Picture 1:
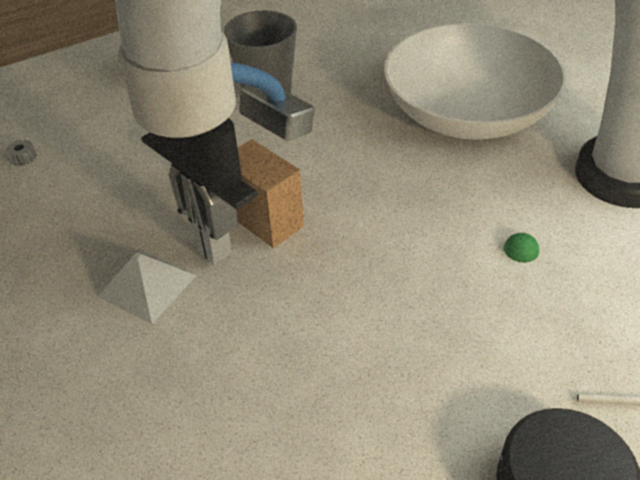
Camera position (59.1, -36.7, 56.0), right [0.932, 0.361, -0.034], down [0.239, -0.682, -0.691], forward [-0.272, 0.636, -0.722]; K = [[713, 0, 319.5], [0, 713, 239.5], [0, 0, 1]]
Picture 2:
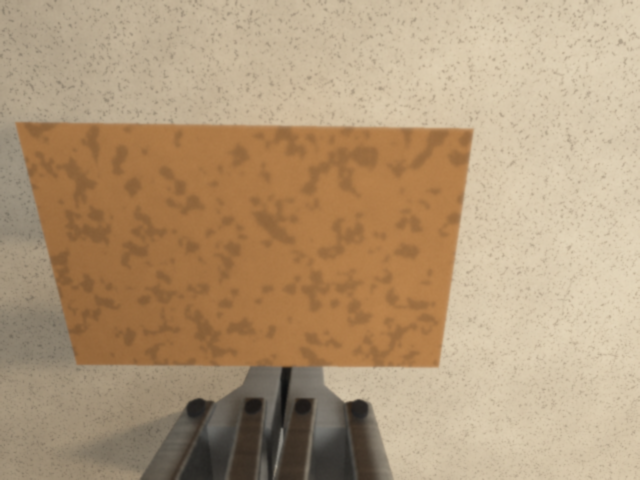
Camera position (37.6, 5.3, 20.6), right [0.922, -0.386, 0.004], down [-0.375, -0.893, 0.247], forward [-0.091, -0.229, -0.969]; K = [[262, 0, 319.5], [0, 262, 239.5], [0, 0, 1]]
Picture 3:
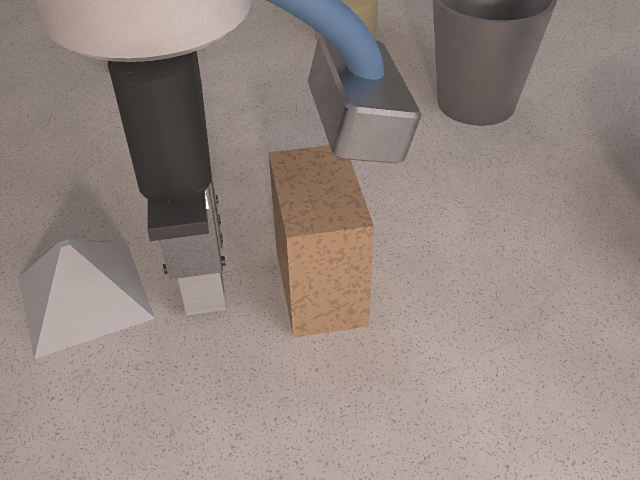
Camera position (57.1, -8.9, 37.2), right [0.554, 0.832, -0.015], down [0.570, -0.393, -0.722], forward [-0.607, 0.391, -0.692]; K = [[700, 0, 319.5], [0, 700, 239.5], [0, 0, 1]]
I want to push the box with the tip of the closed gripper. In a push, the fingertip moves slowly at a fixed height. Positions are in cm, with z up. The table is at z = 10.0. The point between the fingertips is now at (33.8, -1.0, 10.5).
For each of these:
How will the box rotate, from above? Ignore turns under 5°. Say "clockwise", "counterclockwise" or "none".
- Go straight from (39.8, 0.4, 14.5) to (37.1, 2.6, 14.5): clockwise
